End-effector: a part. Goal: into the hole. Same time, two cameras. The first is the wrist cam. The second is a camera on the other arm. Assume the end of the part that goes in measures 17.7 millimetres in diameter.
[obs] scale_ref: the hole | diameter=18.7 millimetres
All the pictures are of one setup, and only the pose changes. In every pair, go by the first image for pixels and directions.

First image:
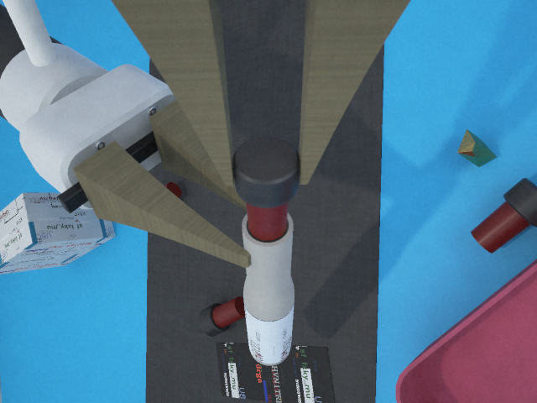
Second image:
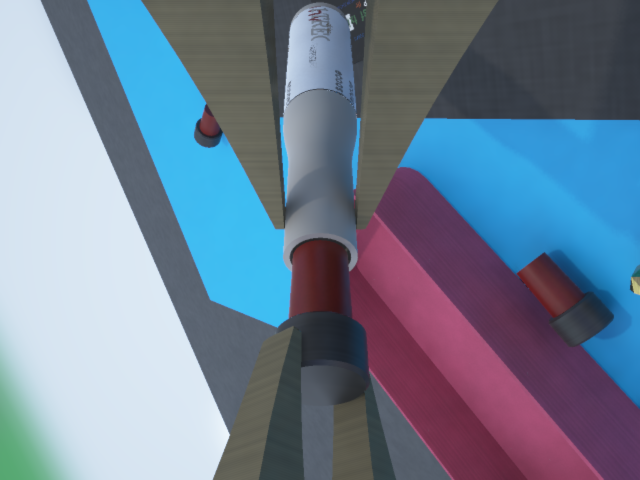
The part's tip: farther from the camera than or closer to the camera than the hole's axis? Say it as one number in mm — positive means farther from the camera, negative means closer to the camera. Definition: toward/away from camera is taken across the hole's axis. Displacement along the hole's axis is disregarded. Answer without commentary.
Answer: 0.0

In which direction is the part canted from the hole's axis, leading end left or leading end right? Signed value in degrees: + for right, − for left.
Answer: 0

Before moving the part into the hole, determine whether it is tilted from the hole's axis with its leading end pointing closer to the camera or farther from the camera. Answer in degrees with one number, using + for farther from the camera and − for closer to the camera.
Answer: 0

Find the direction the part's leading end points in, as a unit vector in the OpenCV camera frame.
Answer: [0.01, 0.63, 0.77]

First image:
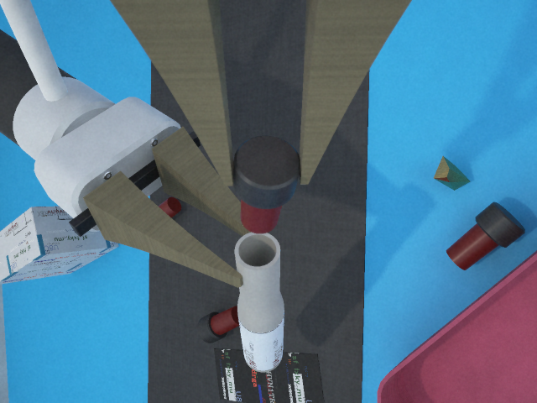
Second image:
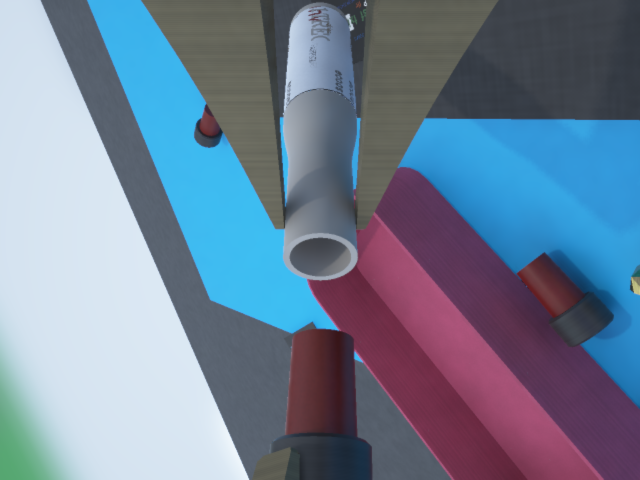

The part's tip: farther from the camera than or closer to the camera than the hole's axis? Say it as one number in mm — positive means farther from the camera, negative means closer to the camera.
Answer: -0.6

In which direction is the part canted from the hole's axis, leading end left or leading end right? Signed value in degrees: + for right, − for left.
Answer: -6

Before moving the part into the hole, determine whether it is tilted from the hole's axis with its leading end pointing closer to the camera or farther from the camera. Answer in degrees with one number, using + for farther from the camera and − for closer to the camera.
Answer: 7

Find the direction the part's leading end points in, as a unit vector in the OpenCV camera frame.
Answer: [-0.09, 0.53, 0.84]

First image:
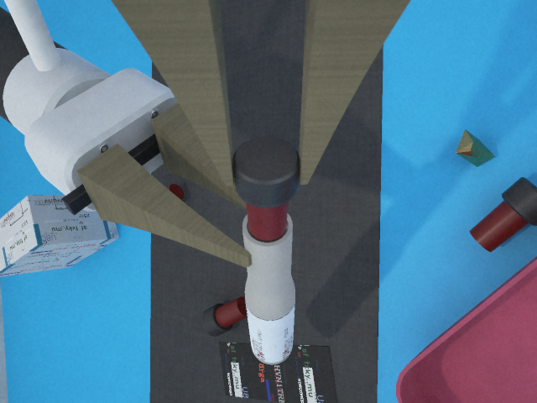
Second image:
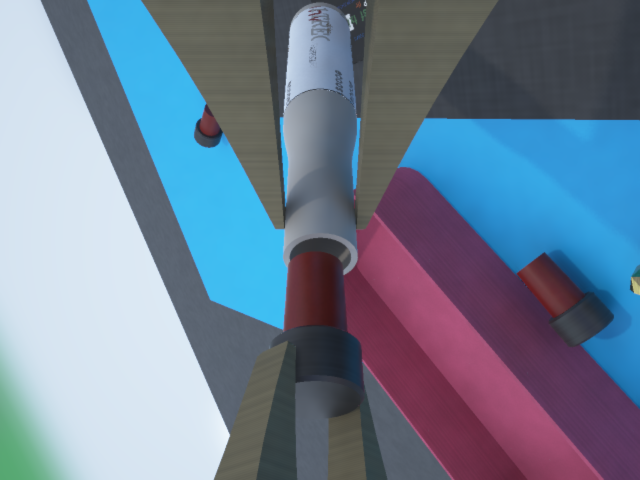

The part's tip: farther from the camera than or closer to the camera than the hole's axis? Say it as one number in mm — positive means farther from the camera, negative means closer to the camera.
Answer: -2.1

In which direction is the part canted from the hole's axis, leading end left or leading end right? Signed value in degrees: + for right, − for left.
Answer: -1

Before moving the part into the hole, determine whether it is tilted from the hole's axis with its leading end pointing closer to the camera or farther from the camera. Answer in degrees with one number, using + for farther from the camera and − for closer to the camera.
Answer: 0

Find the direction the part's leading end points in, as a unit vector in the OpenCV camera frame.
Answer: [0.01, 0.63, 0.77]

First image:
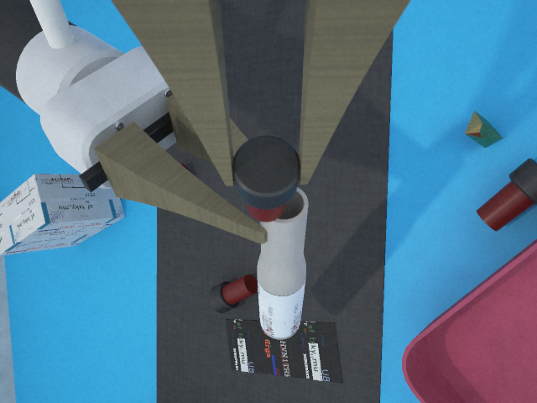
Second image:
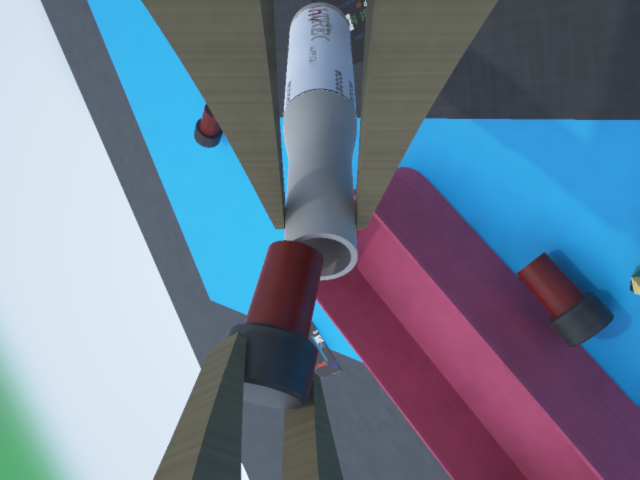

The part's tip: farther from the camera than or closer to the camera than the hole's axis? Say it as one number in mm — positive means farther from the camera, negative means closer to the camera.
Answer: -2.9

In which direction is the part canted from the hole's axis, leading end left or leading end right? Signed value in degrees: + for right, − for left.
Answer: -1

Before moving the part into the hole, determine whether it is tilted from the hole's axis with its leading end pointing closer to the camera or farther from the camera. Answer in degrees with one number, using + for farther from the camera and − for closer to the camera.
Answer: 16

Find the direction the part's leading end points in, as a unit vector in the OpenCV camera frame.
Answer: [-0.01, 0.36, 0.93]

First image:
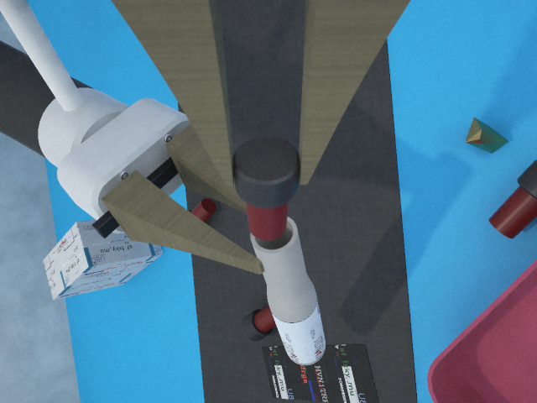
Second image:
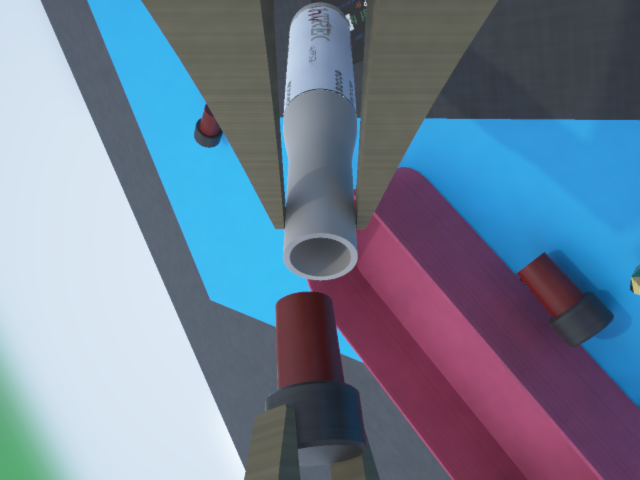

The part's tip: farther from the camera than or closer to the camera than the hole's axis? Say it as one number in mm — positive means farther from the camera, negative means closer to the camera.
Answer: -5.7

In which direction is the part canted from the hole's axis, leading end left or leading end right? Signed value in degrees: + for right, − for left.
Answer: -9

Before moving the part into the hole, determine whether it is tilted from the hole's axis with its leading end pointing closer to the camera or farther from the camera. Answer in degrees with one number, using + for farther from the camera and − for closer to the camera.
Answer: 3

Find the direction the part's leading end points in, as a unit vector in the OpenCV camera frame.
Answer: [0.01, 0.63, 0.77]

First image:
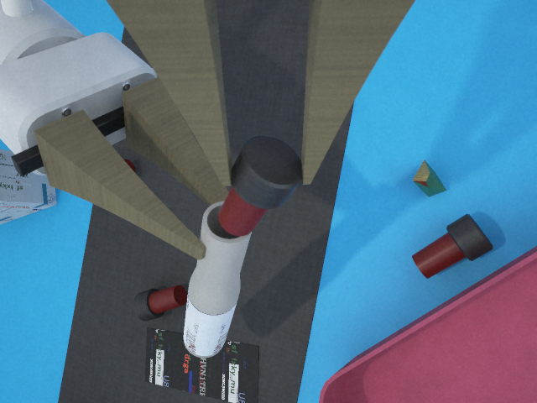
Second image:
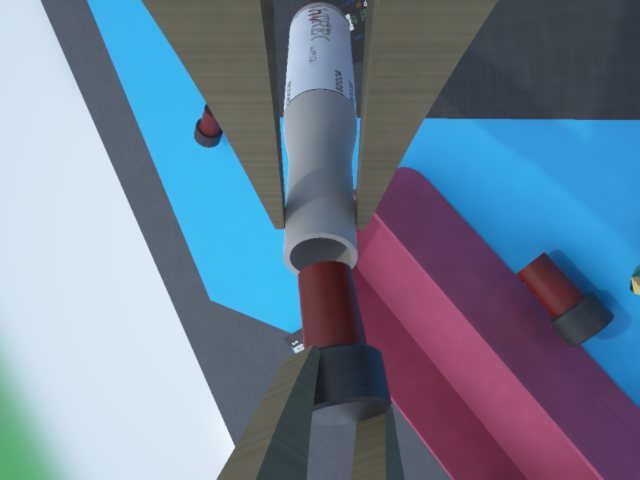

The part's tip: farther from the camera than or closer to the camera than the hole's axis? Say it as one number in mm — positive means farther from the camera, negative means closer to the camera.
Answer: -0.9

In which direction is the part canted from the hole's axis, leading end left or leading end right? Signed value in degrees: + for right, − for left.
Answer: -12

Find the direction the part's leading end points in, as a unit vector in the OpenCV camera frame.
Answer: [-0.39, 0.56, 0.73]
